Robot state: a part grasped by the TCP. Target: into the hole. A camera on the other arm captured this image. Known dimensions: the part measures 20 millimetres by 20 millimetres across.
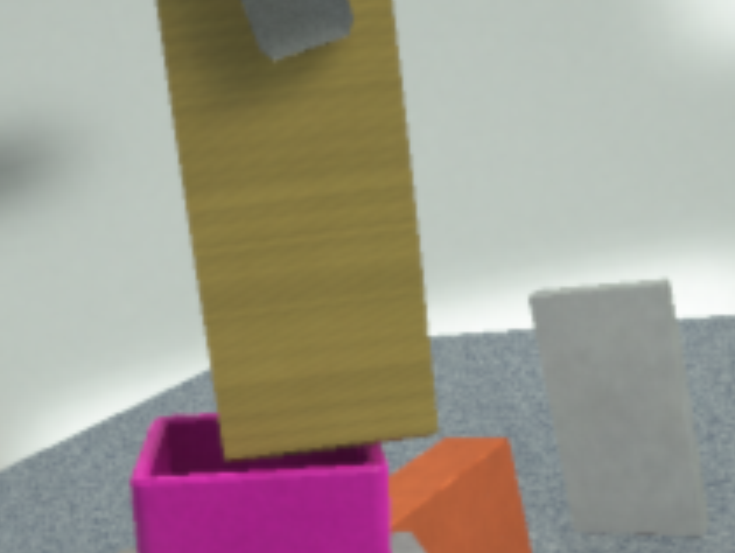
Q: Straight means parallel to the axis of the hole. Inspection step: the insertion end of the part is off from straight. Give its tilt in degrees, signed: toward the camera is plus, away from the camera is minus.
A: -4°
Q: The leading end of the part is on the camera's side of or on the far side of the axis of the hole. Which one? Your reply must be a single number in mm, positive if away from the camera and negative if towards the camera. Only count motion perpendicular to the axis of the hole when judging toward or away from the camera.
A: +1
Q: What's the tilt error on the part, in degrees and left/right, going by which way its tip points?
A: 4° right
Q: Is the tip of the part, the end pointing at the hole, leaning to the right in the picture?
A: Yes
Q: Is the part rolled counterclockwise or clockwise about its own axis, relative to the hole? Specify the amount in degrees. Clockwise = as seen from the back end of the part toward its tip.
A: 0°
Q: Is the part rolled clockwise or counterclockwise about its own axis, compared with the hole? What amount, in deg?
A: 0°
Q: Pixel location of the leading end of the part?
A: [327, 416]
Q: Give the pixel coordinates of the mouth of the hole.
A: [259, 439]
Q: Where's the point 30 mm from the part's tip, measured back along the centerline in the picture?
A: [288, 118]
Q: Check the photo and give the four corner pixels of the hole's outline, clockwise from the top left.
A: [166, 418], [354, 407], [369, 462], [147, 476]
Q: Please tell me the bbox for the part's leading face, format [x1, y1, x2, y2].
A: [232, 377, 432, 462]
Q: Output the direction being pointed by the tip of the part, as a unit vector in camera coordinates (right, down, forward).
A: [0.12, 0.93, 0.34]
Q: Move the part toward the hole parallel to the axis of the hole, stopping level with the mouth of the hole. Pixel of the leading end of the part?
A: [327, 431]
